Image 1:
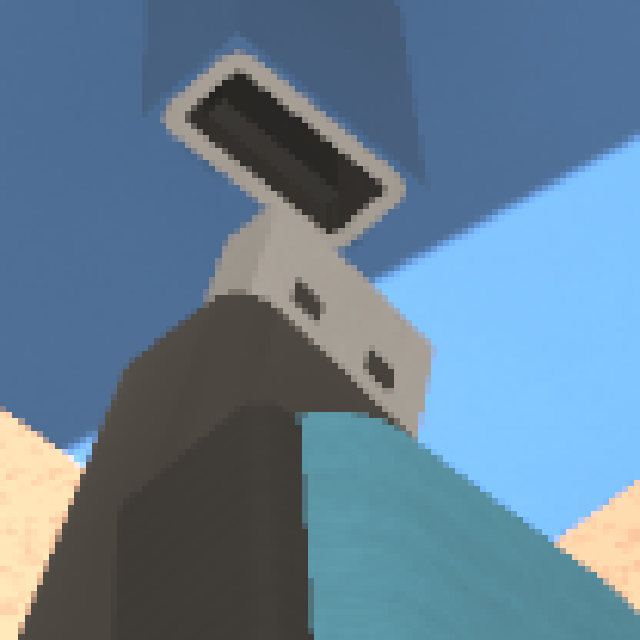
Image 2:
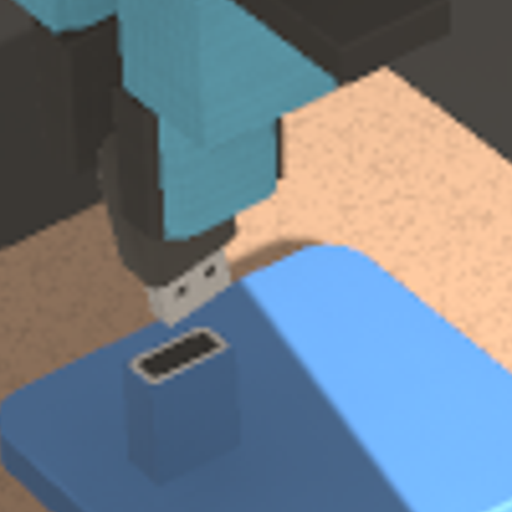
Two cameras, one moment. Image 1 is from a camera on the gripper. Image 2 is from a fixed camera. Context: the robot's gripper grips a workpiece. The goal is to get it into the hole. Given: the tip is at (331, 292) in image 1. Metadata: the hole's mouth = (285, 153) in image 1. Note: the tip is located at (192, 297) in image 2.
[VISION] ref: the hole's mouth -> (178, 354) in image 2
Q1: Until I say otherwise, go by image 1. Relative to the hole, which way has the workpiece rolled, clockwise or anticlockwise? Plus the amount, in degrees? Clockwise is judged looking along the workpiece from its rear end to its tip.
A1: Anticlockwise, 1 degree

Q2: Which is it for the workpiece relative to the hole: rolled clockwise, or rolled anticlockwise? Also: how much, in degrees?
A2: Anticlockwise, 1 degree

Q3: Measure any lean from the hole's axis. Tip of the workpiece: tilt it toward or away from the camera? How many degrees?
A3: Toward, 5°

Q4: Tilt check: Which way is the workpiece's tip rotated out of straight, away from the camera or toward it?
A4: The tip is rotated 5° away from the camera.

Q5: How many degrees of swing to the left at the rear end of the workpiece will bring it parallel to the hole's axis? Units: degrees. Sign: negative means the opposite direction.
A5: -12

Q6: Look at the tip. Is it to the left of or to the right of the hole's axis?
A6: Right

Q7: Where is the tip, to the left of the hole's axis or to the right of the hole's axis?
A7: Right

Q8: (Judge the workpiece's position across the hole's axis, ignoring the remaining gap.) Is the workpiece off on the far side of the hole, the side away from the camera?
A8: Yes

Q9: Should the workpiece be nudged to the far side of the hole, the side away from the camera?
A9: No

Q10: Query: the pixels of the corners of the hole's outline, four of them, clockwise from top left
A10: (180, 117), (238, 67), (388, 188), (331, 236)

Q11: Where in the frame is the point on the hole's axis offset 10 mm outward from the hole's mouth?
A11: (292, 267)

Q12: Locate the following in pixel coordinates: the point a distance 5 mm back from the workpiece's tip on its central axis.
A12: (315, 349)

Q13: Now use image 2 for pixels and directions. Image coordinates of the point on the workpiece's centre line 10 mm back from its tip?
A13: (181, 254)

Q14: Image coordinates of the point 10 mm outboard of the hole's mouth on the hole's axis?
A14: (175, 302)

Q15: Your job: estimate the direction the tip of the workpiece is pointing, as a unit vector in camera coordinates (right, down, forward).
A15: [0.16, 0.52, 0.84]

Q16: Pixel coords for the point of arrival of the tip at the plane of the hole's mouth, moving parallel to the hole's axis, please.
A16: (195, 346)

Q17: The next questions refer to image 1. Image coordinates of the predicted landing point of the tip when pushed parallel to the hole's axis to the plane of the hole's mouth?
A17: (322, 184)

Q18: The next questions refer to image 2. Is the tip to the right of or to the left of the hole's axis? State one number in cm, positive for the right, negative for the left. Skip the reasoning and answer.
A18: 0.26
